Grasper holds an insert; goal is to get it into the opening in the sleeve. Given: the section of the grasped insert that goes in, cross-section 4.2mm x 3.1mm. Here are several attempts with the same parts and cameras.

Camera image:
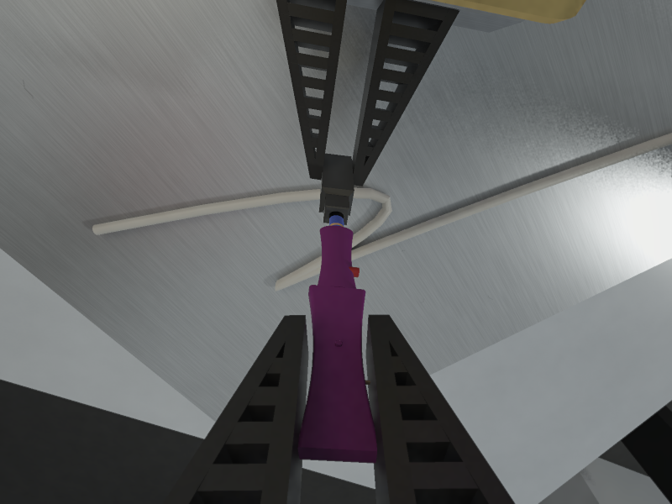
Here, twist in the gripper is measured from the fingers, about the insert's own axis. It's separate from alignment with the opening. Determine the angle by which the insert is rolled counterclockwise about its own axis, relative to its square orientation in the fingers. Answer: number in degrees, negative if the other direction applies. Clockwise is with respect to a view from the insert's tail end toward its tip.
-8
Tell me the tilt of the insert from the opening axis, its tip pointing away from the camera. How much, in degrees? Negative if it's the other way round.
0
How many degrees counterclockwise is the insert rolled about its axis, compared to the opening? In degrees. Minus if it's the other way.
0
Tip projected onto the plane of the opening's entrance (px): [336, 216]
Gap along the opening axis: 0.20 cm

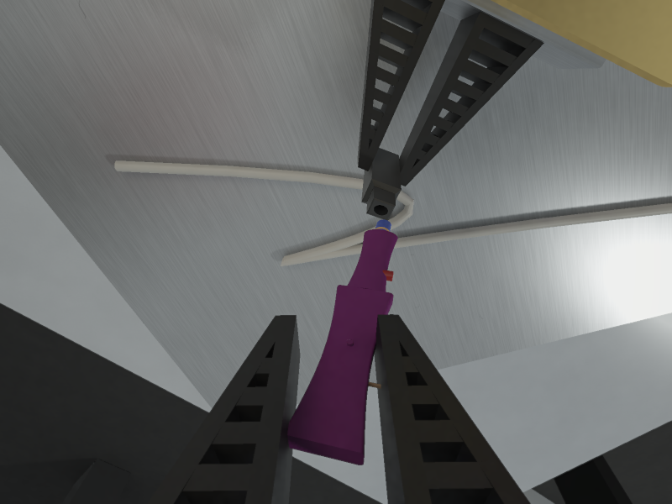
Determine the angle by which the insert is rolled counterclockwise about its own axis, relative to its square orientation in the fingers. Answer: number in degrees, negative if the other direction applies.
0
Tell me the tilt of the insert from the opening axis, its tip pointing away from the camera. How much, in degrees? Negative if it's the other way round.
3
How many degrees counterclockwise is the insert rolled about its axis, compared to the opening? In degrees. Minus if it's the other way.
19
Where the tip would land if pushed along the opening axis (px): [384, 211]
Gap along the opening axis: 0.70 cm

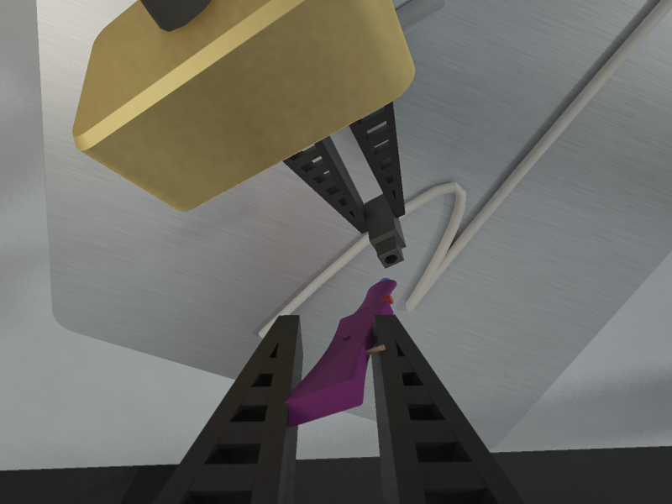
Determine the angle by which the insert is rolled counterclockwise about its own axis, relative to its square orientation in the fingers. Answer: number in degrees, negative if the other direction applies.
27
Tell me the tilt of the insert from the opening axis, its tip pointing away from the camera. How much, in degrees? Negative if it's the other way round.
28
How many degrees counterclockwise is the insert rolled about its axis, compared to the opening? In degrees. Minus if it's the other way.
0
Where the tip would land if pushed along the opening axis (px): [381, 260]
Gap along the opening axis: 1.16 cm

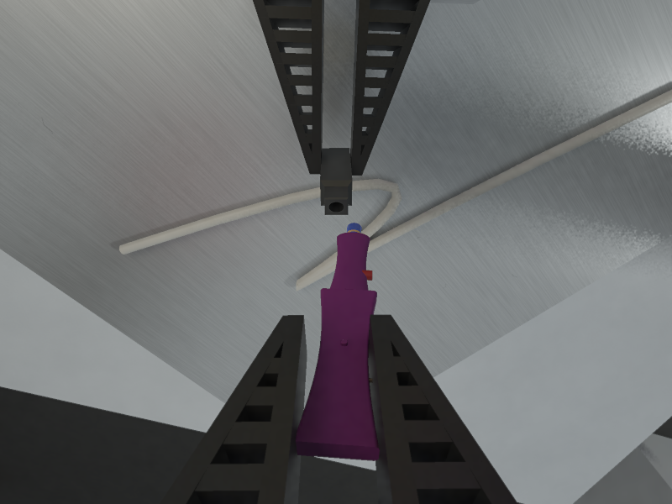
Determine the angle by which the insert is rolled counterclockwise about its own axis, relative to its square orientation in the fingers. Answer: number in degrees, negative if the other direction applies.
0
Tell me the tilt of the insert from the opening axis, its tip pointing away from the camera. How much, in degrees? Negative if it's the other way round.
3
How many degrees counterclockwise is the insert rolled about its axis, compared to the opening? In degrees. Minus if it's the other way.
0
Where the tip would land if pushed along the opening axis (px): [353, 217]
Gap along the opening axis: 0.54 cm

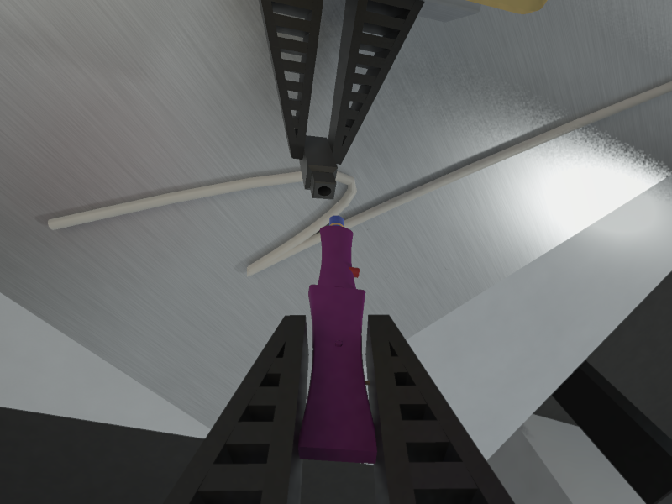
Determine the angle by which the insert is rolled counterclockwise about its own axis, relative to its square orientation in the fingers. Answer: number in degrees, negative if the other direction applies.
-9
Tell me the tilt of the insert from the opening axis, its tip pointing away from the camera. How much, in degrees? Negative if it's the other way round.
3
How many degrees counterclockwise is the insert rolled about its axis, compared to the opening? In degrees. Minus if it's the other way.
1
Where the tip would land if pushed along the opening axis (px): [329, 194]
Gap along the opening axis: 1.50 cm

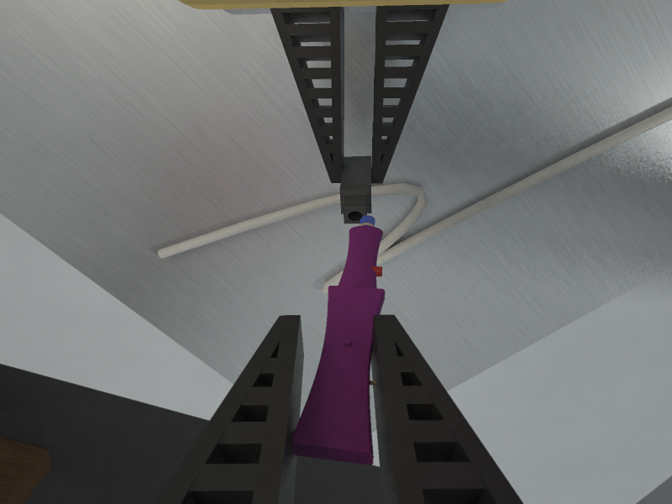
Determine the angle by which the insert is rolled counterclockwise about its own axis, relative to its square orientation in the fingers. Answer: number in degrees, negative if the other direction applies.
2
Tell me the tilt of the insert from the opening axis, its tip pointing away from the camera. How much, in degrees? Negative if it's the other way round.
0
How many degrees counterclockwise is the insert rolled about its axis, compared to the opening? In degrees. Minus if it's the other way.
-1
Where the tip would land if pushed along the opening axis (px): [368, 209]
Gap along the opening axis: 0.61 cm

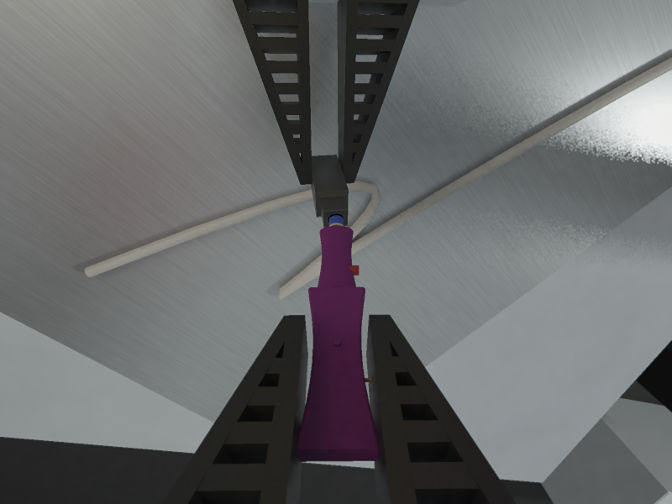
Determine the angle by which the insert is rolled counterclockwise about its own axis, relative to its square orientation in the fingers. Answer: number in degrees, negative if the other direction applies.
0
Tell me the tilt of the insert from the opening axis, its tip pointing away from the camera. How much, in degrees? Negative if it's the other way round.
2
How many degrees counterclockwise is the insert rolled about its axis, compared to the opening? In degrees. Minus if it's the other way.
0
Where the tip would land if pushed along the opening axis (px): [336, 219]
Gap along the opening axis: 0.04 cm

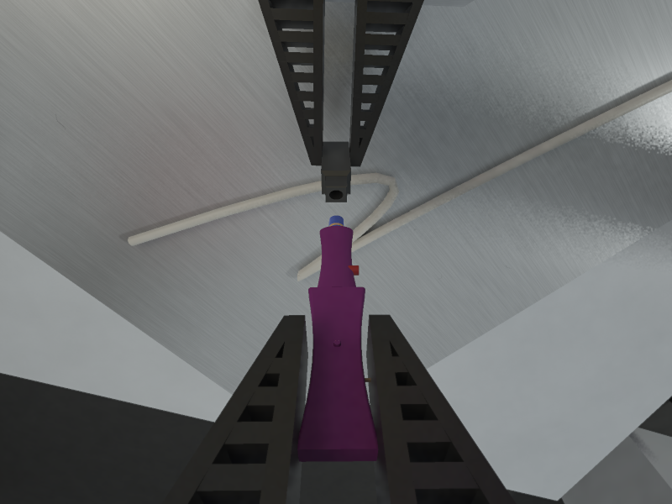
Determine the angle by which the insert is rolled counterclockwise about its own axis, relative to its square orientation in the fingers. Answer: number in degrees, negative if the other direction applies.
0
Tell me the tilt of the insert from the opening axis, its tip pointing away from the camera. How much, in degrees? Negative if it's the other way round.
0
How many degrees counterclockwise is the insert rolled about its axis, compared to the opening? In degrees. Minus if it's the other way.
0
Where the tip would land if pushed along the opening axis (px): [336, 194]
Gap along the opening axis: 1.54 cm
